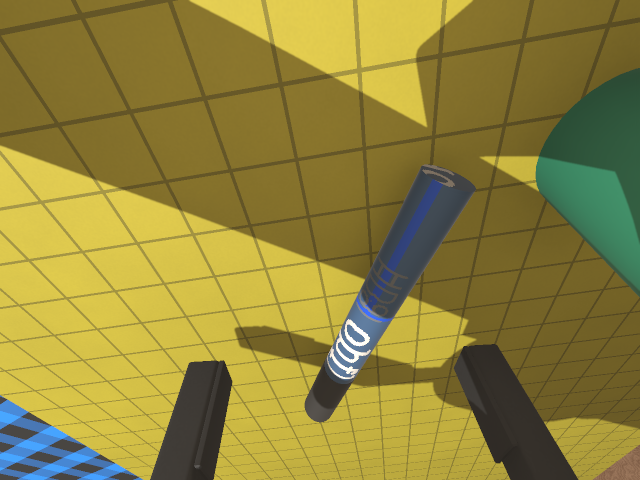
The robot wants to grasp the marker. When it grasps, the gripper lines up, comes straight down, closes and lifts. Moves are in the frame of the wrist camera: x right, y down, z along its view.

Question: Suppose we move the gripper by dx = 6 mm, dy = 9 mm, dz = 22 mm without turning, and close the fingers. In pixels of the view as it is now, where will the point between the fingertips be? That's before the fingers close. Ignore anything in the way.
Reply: (354, 362)

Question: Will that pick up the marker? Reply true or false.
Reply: true
